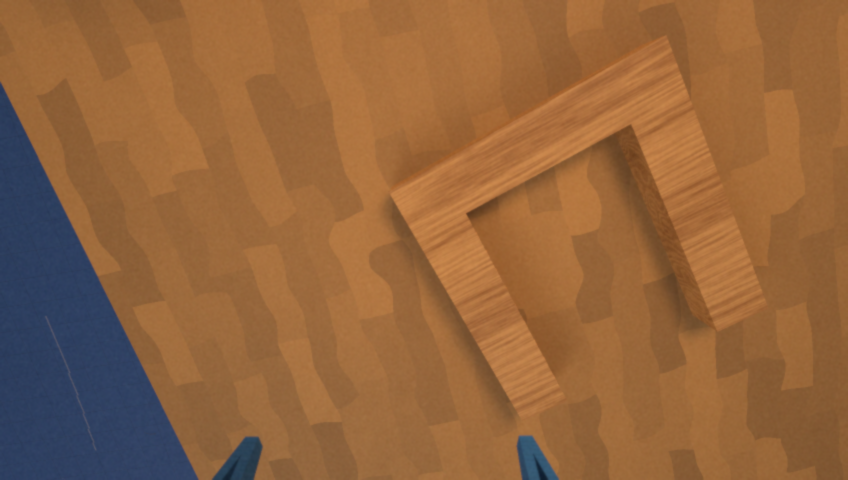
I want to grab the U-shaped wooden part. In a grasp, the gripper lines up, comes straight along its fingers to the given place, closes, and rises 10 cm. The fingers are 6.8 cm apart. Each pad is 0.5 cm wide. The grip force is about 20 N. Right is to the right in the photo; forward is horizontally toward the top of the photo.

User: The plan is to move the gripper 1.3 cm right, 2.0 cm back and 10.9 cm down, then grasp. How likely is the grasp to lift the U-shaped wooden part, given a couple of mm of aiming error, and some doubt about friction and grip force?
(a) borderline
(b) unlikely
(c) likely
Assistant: b

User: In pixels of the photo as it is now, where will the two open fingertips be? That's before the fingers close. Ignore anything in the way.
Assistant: (368, 324) and (495, 324)

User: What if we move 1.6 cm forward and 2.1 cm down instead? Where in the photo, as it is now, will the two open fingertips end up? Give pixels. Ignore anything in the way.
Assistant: (281, 347) and (505, 346)

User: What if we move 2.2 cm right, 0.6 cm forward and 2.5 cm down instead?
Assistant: (356, 367) and (568, 366)
